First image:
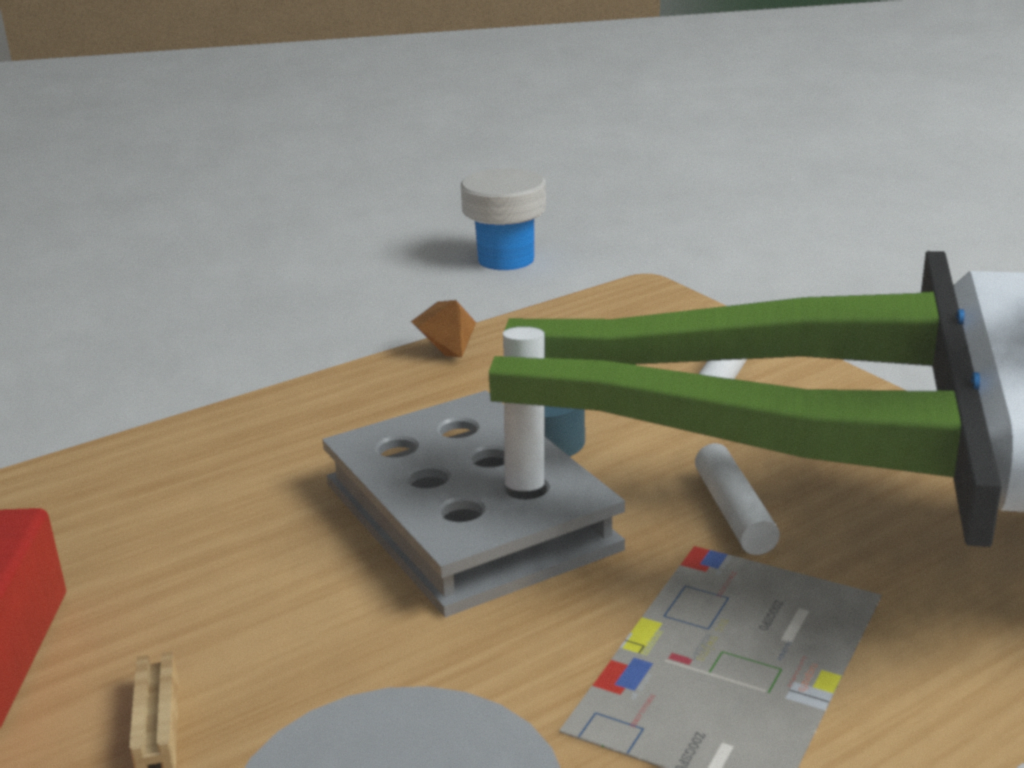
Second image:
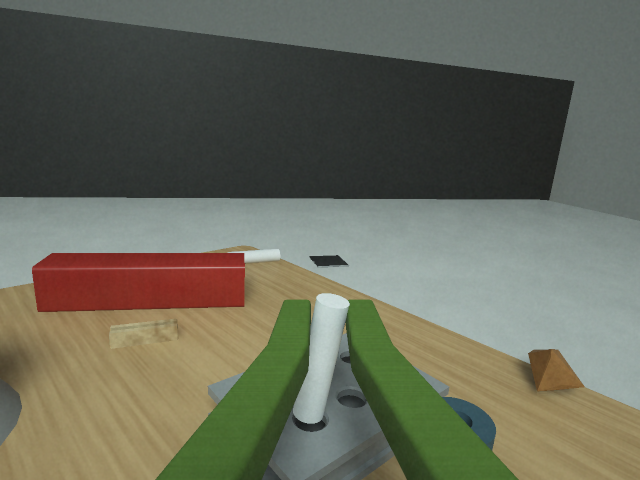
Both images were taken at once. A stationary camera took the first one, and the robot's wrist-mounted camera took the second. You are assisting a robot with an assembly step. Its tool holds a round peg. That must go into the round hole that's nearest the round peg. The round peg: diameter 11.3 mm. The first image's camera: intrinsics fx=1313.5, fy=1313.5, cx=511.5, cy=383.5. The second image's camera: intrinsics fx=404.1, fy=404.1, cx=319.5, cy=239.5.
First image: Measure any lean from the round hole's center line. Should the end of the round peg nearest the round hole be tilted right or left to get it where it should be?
right
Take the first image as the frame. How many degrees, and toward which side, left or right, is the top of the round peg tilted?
2 degrees, right
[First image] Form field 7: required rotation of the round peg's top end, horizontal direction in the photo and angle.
Left, 2°
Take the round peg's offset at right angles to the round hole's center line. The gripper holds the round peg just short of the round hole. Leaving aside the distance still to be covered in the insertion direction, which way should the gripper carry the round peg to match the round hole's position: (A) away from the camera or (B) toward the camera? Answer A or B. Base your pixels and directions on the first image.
A
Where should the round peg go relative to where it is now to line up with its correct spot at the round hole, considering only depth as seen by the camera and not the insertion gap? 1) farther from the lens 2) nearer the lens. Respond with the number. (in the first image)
1
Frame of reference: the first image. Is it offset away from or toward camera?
Toward
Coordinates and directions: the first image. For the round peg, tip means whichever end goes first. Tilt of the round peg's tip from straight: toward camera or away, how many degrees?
Toward, 7°
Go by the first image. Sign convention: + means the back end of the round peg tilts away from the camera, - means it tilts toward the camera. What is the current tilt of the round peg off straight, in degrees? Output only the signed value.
+7
